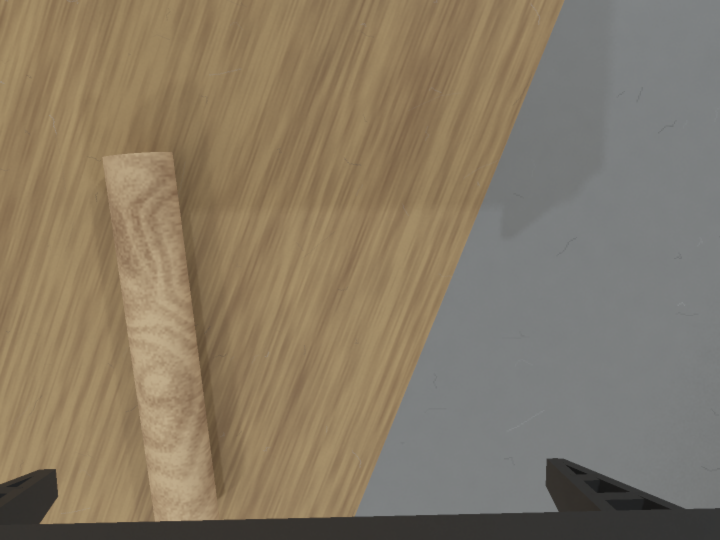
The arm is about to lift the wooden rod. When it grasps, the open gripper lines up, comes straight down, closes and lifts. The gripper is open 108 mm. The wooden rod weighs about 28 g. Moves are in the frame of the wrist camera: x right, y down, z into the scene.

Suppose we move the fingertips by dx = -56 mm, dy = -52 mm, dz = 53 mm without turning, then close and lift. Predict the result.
The fingers miss it, and close on air.

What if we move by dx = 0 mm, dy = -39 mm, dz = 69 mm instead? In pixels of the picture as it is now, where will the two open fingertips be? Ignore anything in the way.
[158, 293] and [484, 288]

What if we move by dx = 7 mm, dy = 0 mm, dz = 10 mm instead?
[108, 468] and [564, 458]
